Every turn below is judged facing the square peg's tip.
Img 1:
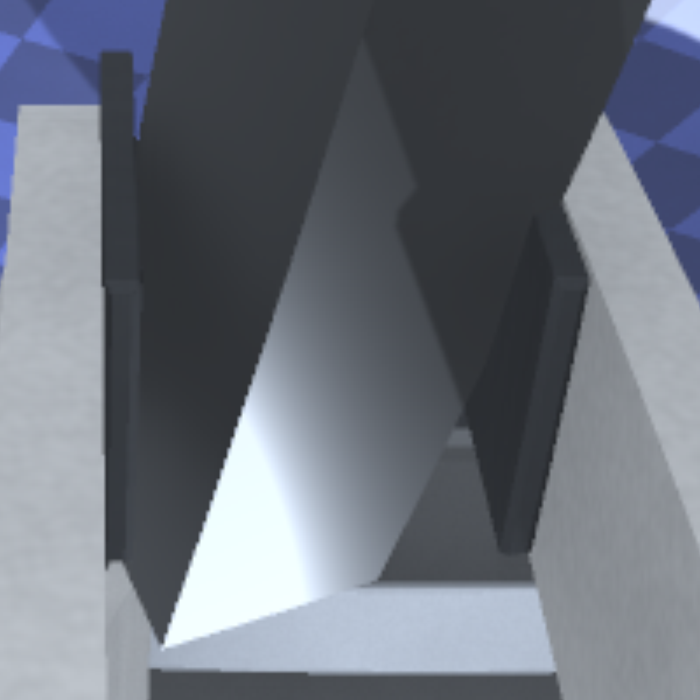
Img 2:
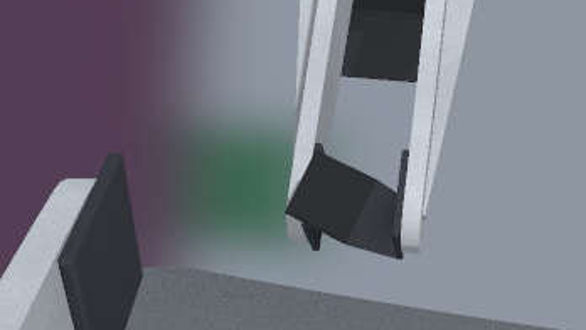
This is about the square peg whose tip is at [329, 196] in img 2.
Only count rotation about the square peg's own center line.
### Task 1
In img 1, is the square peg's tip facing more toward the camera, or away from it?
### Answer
away

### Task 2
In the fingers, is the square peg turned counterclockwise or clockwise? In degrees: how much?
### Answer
21° clockwise
